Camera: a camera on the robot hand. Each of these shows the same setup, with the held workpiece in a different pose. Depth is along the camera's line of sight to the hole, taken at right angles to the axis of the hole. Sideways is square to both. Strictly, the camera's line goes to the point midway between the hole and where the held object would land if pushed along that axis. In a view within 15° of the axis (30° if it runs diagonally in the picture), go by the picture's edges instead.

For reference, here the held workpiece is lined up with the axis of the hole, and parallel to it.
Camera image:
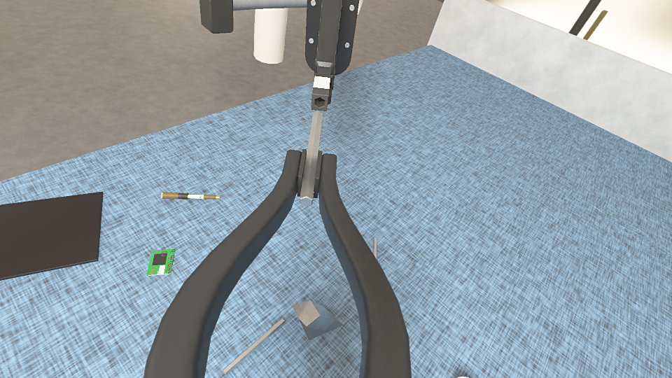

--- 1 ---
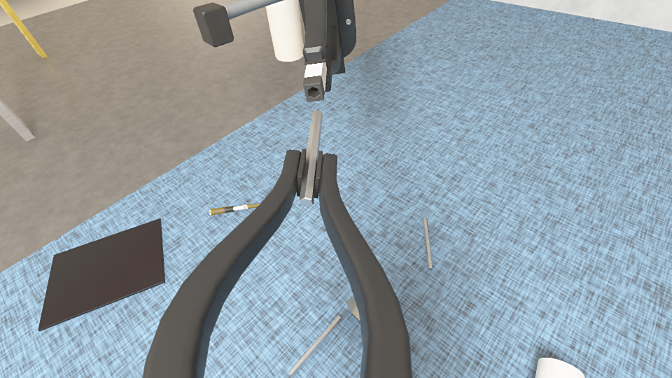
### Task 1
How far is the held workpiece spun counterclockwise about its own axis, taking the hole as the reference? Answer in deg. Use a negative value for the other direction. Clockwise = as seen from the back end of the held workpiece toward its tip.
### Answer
0.2
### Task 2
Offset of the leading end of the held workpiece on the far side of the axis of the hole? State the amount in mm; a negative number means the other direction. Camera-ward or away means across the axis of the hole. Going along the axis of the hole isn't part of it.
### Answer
10.5
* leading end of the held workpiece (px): (317, 114)
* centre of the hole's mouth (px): (313, 92)
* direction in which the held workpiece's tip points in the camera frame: [0.03, -0.71, 0.71]

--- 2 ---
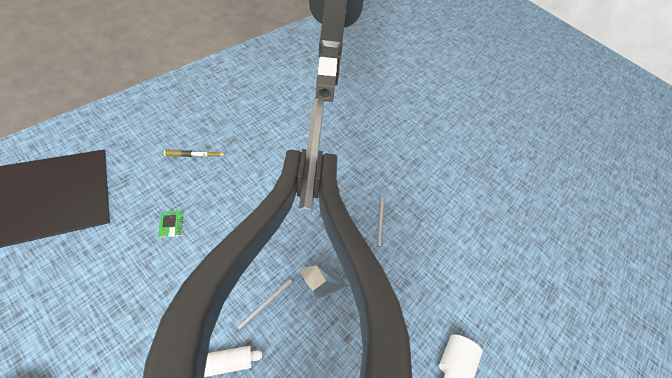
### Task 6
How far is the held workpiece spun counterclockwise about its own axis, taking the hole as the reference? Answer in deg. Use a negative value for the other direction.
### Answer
12.1
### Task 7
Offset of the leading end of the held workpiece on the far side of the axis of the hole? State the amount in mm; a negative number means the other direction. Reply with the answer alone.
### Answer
6.1
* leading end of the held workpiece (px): (318, 101)
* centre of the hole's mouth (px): (324, 93)
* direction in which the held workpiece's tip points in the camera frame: [0.06, -0.84, 0.54]

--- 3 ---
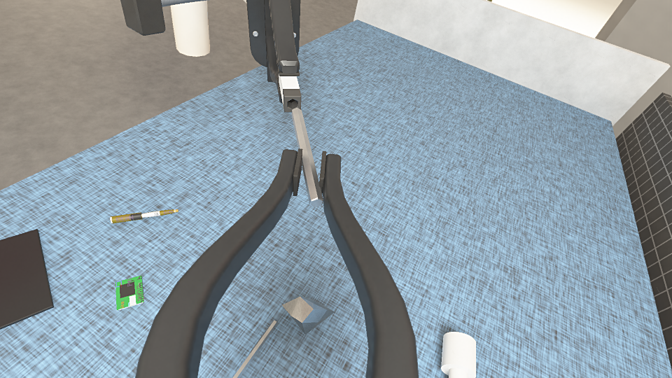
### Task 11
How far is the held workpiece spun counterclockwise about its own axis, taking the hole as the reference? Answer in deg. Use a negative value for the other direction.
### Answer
-5.6
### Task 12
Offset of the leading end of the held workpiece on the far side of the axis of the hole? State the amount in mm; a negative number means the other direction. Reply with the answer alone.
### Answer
-1.2
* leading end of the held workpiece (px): (296, 111)
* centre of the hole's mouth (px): (292, 104)
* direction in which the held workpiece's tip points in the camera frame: [-0.21, -0.72, 0.66]

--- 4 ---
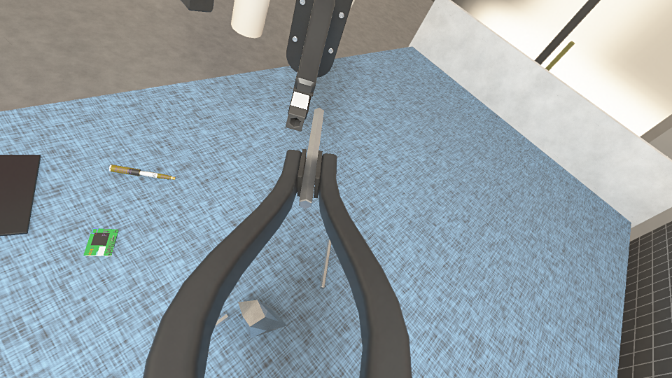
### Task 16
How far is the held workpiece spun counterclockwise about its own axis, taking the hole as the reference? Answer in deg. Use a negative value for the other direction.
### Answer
10.4
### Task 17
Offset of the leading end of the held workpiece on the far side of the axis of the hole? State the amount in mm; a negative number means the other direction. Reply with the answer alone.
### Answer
-12.1
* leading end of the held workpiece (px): (319, 111)
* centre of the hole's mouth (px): (295, 122)
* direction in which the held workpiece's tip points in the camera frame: [0.05, -0.73, 0.68]

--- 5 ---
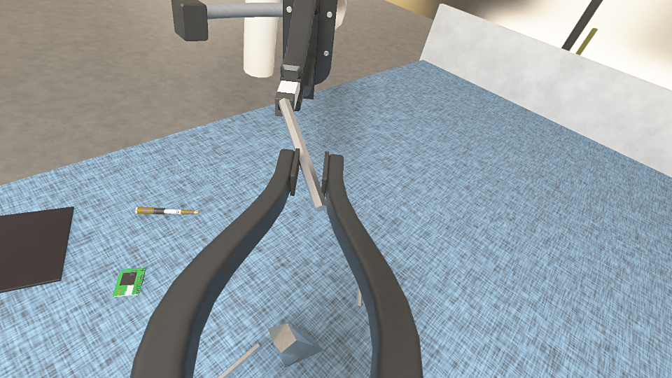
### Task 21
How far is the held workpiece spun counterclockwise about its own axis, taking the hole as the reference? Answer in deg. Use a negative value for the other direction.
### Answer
0.0
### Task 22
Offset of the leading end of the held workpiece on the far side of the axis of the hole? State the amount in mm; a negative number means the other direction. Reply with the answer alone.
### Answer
-4.6
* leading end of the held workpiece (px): (283, 101)
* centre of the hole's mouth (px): (283, 108)
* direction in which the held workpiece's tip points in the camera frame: [-0.32, -0.81, 0.49]

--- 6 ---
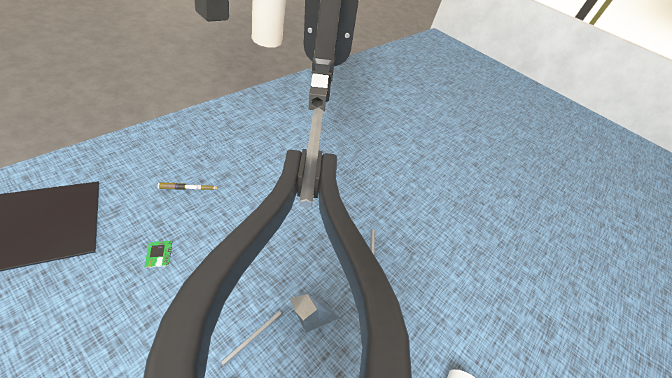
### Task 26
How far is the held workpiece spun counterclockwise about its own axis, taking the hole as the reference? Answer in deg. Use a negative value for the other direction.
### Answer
0.6
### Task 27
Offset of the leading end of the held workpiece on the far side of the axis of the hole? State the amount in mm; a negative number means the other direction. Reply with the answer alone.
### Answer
0.3
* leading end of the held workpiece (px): (318, 112)
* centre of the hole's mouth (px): (317, 103)
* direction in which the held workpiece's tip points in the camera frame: [0.04, -0.73, 0.68]

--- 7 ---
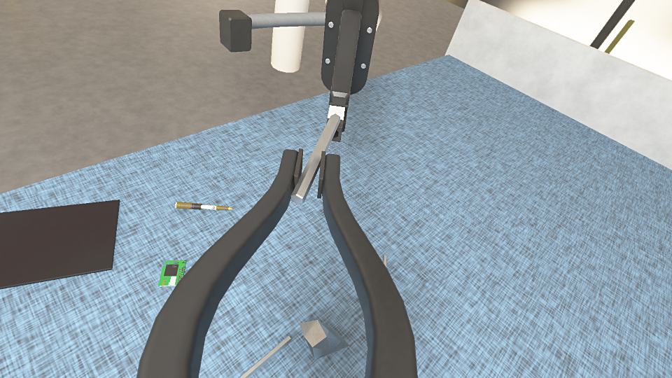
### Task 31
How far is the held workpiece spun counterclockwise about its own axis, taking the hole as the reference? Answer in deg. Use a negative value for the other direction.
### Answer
7.3
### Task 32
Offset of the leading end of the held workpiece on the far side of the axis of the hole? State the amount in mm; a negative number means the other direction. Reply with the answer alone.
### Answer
-12.9
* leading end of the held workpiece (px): (335, 118)
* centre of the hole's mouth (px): (333, 134)
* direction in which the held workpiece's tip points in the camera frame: [0.23, -0.66, 0.72]
